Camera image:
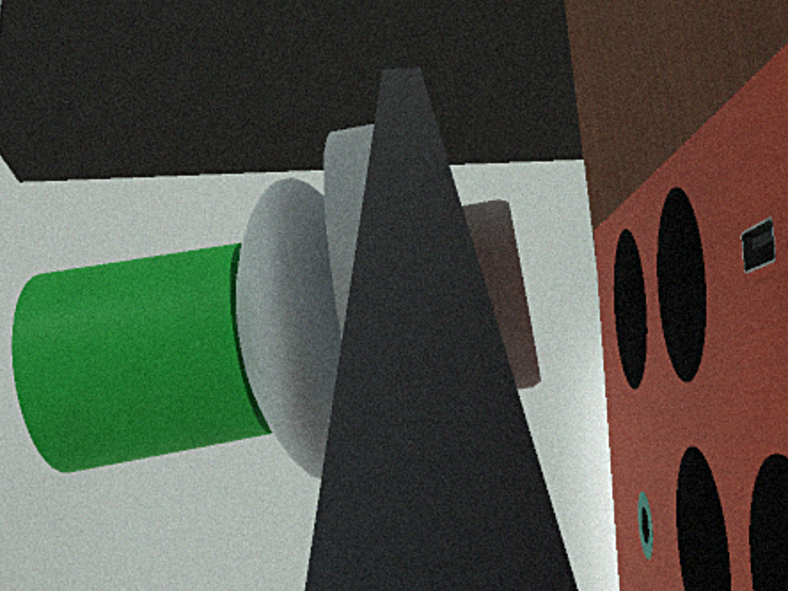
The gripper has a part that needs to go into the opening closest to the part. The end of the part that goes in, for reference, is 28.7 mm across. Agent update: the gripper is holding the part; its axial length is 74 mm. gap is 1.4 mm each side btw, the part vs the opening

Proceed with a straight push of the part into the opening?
No. Swing the part's tail end 8° toward the top of the picture and 6° nearer to the camera, pivoting on its tip. Move the part 12 mm further from the camera. Then push it straight in.
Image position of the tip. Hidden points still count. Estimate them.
(525, 291)
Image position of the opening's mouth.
(679, 284)
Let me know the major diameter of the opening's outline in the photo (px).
195
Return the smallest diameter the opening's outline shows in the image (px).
48
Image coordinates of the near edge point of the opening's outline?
(705, 283)
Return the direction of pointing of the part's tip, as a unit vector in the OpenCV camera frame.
[0.98, -0.18, -0.10]
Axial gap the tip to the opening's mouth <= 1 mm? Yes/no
No
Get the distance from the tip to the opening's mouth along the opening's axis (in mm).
26
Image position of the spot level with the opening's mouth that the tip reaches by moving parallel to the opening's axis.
(699, 283)
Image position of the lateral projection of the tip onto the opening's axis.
(516, 290)
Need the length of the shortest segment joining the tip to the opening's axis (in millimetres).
12
